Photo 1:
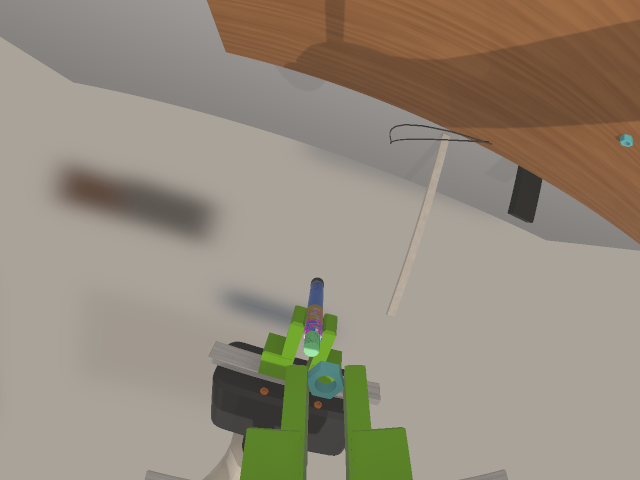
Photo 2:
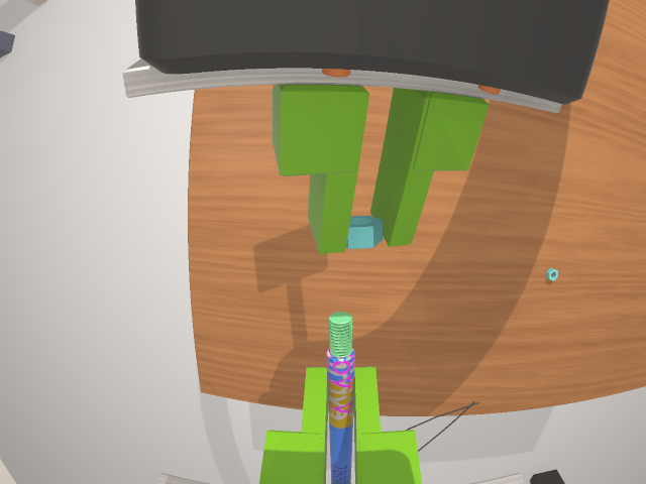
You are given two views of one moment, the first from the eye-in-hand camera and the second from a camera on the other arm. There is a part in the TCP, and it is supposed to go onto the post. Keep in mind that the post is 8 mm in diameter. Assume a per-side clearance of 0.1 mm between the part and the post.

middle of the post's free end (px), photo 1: [311, 350]
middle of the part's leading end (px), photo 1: [326, 375]
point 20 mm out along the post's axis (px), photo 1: [309, 371]
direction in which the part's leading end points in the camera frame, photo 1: [0.03, -0.14, 0.99]
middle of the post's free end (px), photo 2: [340, 317]
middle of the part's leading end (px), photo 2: [359, 242]
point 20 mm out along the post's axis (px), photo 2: [340, 260]
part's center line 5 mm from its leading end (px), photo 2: [358, 226]
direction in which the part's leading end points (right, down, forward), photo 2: [0.05, 0.95, 0.30]
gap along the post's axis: 24.9 mm
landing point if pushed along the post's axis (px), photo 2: [358, 311]
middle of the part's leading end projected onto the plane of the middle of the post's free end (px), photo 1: [325, 347]

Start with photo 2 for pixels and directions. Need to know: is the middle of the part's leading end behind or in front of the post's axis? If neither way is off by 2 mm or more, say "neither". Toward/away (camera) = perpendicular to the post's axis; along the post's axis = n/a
behind

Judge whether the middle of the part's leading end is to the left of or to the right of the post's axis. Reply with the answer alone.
right

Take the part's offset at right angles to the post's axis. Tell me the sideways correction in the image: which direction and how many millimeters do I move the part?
Left, 6.0 mm

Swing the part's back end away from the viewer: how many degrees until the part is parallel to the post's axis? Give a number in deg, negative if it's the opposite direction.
1
